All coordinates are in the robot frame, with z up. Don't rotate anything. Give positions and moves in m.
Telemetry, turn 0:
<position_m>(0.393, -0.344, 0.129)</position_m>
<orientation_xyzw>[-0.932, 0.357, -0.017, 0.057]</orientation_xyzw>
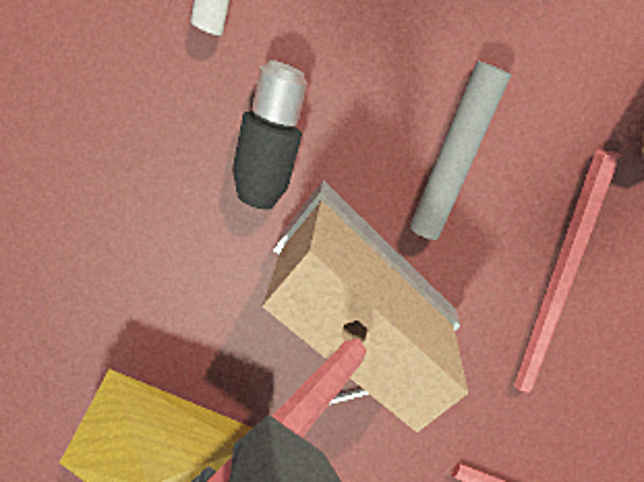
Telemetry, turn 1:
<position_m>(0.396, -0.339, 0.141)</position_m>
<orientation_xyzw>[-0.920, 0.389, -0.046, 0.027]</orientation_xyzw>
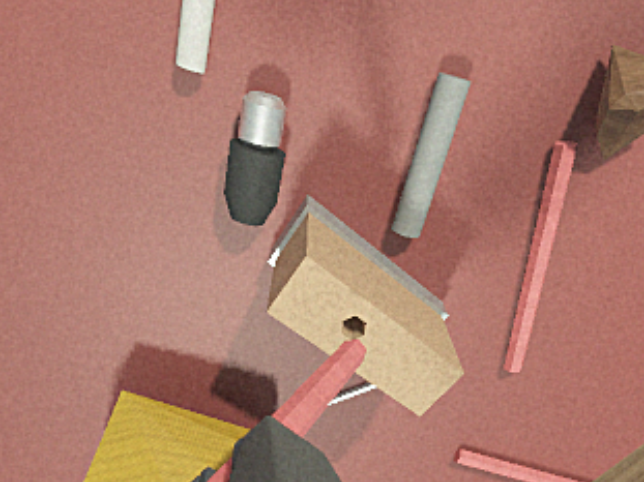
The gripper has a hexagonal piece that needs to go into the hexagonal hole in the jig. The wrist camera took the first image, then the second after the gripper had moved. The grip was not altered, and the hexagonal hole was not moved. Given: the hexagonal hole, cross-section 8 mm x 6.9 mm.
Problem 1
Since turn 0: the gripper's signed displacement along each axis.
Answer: (0.003, 0.005, 0.012)
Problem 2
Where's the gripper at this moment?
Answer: (0.396, -0.339, 0.141)
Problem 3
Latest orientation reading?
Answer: [-0.920, 0.389, -0.046, 0.027]
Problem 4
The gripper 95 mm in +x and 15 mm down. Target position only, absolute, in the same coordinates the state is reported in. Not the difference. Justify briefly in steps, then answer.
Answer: Now at (0.396, -0.339, 0.141)
Move by (0.095, 0.000, -0.015)
x: 0.396 + 0.095 = 0.491
y: -0.339 + 0.000 = -0.339
z: 0.141 - 0.015 = 0.126
Final answer: (0.491, -0.339, 0.126)
